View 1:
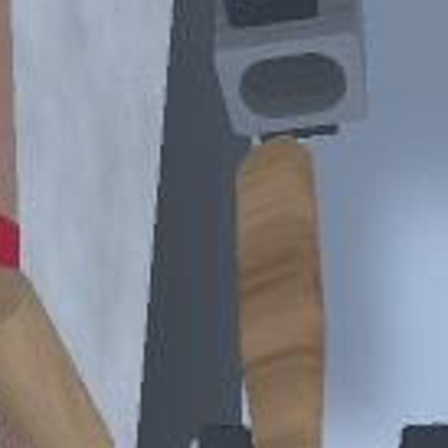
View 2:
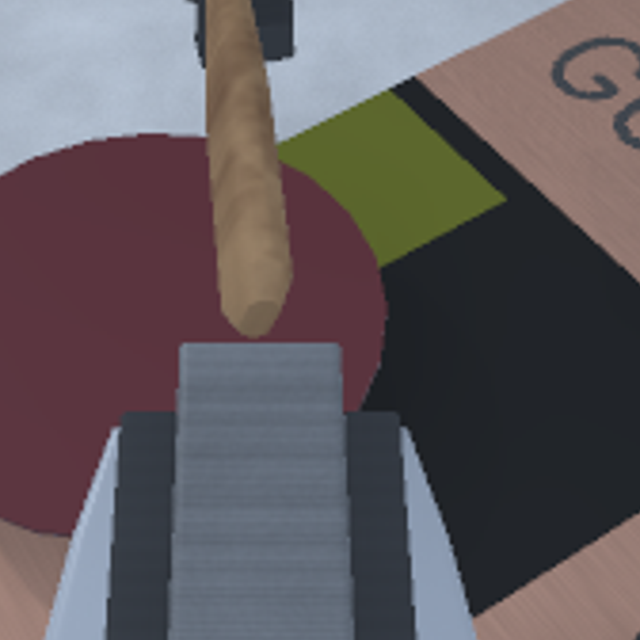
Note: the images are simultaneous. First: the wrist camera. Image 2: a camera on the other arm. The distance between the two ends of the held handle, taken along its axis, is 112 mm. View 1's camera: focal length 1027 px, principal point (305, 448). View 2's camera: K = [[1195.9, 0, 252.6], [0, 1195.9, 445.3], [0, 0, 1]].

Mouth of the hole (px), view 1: (292, 86)
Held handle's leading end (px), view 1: (273, 148)
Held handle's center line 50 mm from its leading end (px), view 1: (286, 425)
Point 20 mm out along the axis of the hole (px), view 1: (291, 172)
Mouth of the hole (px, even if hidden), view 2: (259, 402)
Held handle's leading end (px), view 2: (259, 318)
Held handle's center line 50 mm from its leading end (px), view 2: (229, 31)
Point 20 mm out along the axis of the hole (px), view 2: (259, 266)
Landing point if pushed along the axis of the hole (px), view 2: (259, 416)
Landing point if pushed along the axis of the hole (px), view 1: (275, 89)
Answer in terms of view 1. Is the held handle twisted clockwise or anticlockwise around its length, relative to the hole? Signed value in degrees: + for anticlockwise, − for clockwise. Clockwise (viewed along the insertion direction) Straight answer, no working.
18.4
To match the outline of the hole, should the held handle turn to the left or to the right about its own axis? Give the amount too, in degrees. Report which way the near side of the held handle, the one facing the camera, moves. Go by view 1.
Right, 18.4°
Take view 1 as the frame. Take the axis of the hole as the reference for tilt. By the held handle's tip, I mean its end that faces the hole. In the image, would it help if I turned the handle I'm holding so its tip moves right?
Yes
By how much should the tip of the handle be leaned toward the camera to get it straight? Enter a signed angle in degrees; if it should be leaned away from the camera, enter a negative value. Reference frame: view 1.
-4.2°
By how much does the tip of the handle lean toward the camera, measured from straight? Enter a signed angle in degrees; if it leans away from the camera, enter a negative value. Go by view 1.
4.2°
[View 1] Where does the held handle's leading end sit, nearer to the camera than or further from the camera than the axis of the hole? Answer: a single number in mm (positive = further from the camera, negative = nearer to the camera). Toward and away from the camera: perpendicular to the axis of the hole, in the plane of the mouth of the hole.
0.6
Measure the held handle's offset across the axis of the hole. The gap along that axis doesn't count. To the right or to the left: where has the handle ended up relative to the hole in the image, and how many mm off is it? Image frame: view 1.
To the left, 2.8 mm
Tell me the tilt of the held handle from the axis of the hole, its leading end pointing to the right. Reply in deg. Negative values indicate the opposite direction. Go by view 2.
4.7
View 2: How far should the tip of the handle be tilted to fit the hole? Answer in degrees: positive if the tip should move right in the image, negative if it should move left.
-4.7°
